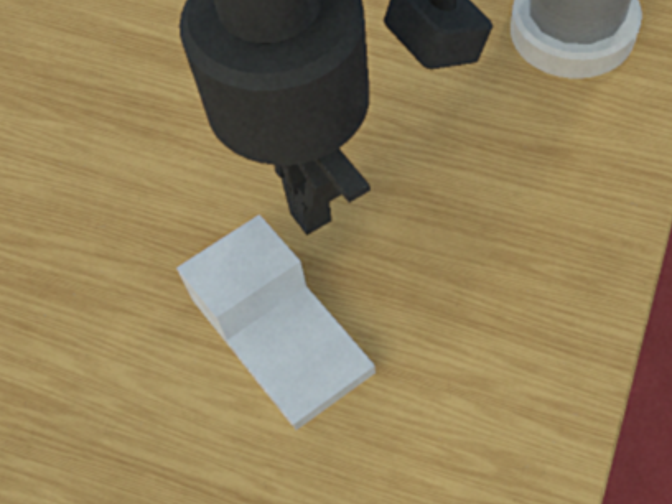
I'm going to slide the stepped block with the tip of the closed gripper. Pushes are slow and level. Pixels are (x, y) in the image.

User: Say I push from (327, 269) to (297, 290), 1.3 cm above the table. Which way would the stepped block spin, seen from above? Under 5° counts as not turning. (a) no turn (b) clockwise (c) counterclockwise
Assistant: a
